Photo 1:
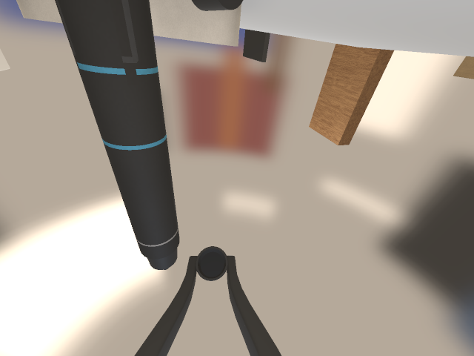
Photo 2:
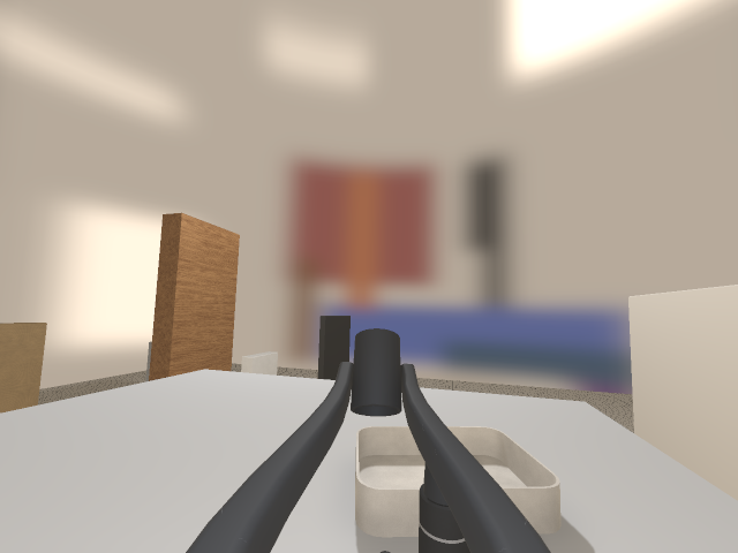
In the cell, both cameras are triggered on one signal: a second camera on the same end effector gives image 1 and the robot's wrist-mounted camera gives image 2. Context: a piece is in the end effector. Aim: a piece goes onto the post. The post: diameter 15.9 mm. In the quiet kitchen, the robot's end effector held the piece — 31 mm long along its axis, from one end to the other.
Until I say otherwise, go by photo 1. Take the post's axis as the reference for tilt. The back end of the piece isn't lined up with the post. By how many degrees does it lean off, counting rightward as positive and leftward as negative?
+6.1°

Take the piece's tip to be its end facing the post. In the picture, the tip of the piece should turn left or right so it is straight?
right

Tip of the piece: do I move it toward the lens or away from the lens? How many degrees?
Away from the lens, 29.0°

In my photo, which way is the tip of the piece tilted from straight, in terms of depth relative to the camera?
Toward the camera
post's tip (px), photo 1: [165, 266]
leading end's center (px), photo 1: [212, 263]
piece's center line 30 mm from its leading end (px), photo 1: [212, 264]
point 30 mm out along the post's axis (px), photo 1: [171, 291]
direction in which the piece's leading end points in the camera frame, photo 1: [0.13, -0.39, -0.91]
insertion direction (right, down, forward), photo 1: [0.11, -0.80, -0.60]
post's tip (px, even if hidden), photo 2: [445, 432]
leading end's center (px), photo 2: [376, 411]
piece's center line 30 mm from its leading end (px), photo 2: [377, 340]
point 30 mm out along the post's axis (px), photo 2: [445, 351]
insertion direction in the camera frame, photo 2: [-0.02, 1.00, -0.08]
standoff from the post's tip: 5.6 mm
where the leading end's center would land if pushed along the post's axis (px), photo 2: [375, 426]
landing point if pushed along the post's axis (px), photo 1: [212, 257]

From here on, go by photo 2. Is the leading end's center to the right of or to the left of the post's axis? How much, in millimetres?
left, 26.4 mm

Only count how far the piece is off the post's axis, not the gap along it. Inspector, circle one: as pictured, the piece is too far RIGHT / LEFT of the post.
Left
